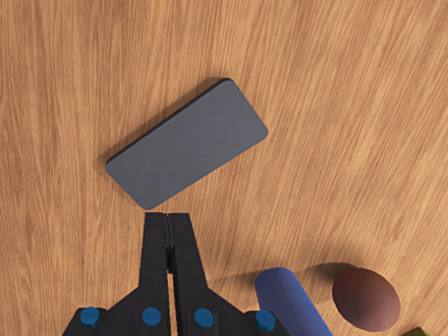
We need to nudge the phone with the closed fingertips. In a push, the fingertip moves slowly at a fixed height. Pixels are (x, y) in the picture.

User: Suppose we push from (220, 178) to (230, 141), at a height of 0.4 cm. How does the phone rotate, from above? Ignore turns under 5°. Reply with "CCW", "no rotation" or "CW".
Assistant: CCW
